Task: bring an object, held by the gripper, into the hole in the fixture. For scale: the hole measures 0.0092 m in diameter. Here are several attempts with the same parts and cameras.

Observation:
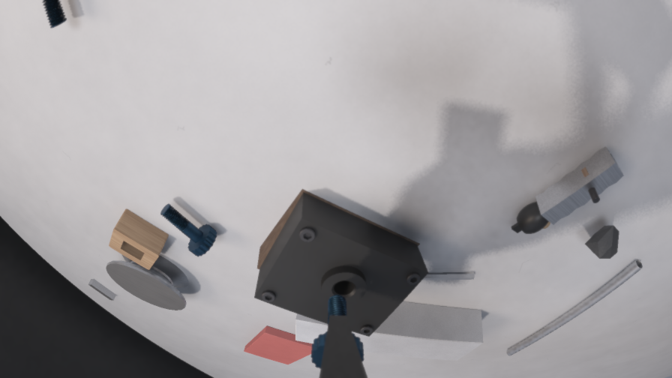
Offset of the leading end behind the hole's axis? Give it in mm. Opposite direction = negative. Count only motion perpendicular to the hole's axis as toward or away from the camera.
-0.8

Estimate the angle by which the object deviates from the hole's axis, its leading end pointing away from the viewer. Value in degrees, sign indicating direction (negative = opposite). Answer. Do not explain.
4.4
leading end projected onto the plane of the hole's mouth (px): (336, 288)

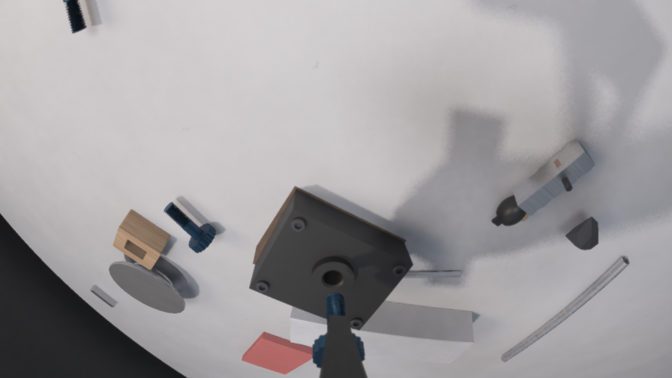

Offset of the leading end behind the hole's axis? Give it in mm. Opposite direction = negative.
-3.5

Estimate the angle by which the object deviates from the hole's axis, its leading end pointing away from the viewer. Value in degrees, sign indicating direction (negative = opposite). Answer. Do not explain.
-2.5
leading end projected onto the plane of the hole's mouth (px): (333, 273)

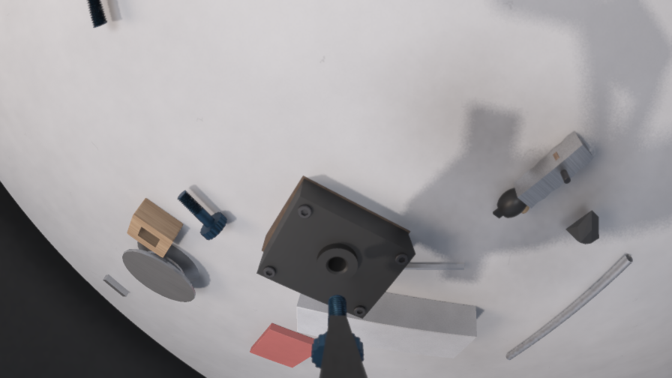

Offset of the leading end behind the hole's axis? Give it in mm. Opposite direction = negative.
0.0

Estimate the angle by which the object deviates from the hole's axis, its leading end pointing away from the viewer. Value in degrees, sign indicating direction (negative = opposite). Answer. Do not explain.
0.0
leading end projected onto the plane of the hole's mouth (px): (337, 265)

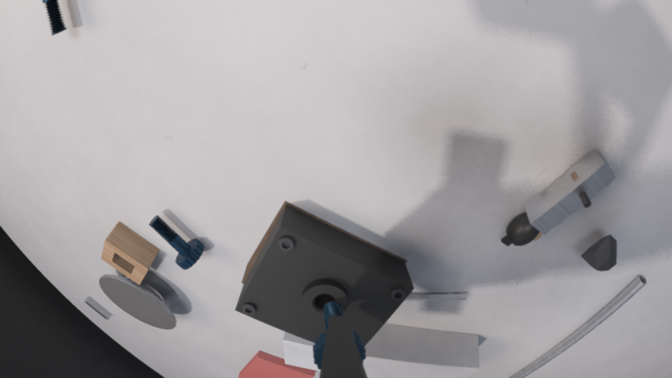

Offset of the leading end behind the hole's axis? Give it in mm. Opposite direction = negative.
2.4

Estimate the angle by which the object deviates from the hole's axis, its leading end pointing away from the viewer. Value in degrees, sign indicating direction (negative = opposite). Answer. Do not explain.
6.0
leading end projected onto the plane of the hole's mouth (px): (332, 307)

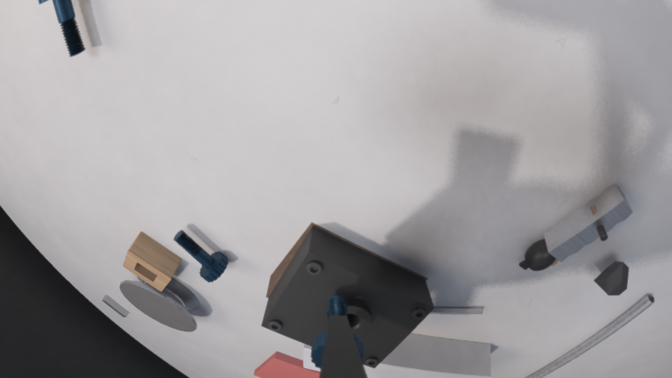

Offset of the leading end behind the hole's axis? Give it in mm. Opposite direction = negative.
-13.4

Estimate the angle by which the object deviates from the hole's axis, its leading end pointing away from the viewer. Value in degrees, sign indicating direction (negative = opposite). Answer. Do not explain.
0.0
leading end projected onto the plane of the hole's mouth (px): (338, 300)

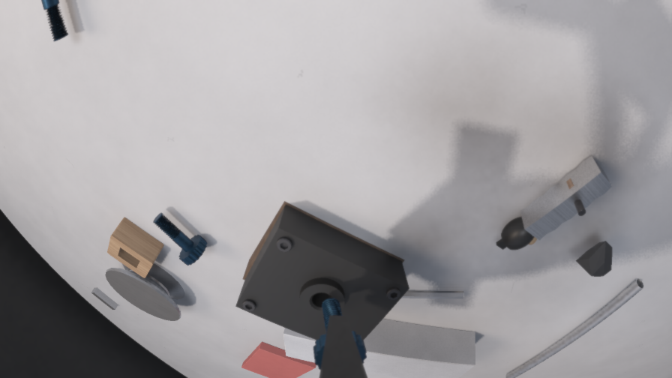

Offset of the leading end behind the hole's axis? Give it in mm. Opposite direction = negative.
-2.6

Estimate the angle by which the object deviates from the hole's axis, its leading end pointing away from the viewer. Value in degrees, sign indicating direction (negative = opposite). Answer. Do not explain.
4.1
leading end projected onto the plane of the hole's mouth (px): (331, 297)
